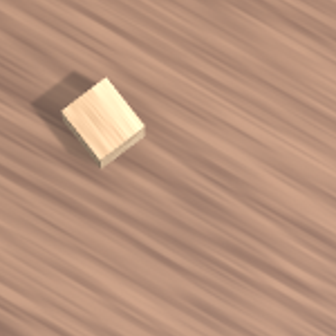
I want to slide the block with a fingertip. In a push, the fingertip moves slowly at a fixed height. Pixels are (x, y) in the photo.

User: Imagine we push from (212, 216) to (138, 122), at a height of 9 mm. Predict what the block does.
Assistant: It slides, and turns counterclockwise by about 20° (seen from above).
